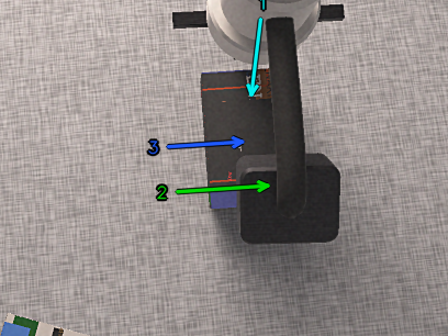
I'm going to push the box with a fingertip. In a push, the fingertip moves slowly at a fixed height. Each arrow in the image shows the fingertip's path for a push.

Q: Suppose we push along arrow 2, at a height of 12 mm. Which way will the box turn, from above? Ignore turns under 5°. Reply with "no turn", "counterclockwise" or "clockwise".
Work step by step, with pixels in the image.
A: The push goes from (177, 191) to (267, 185).
In the image, it goes mostly right.
The center of mass is at (249, 138).
The push's line passes below the center of mass.
Pushing right, below the center of mass, turns it counterclockwise.
Answer: counterclockwise
